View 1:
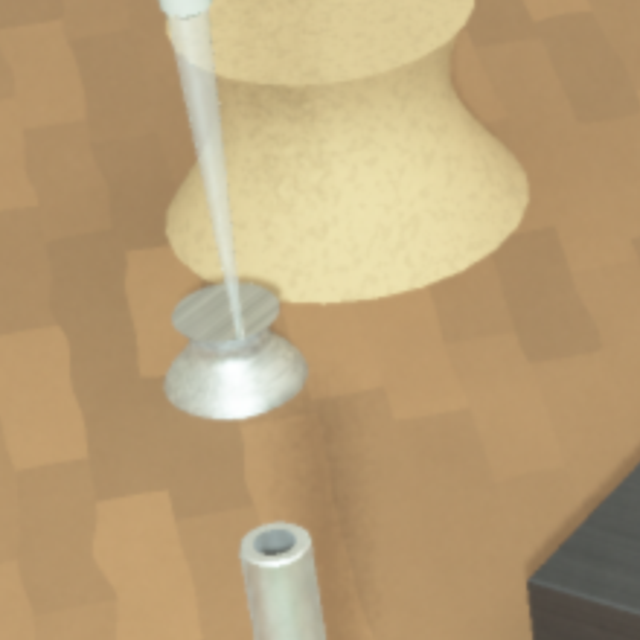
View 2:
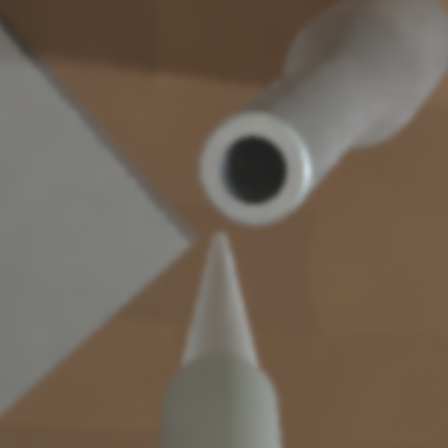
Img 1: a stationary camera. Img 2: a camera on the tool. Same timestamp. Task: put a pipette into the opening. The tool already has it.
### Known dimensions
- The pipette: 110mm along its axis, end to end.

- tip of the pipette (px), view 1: [240, 338]
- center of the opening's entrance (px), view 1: [274, 542]
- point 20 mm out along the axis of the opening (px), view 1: [255, 423]
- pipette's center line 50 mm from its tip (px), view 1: [191, 33]
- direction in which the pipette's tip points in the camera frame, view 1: [0.03, 0.70, 0.71]
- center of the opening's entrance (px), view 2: [253, 170]
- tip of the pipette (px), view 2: [219, 239]
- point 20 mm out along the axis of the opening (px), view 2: [217, 203]
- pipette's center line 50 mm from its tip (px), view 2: [219, 388]
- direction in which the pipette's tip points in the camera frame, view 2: [0.00, -0.32, 0.95]
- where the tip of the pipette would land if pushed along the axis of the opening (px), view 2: [282, 175]
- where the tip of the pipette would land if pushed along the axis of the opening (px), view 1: [275, 553]
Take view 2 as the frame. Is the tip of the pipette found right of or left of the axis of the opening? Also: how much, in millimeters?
right, 2.6 mm
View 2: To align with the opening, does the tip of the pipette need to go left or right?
left
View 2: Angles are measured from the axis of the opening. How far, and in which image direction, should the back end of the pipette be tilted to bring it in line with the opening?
9° to the left
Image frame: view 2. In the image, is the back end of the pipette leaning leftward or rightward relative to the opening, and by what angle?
Rightward, 9°
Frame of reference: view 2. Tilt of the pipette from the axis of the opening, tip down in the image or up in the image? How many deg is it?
up, 1°
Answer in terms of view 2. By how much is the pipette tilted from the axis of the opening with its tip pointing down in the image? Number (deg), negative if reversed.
-1
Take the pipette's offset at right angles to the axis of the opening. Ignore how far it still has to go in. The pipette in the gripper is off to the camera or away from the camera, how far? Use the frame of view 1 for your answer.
To the camera, 2.6 mm.
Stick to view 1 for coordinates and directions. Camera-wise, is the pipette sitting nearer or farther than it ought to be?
nearer
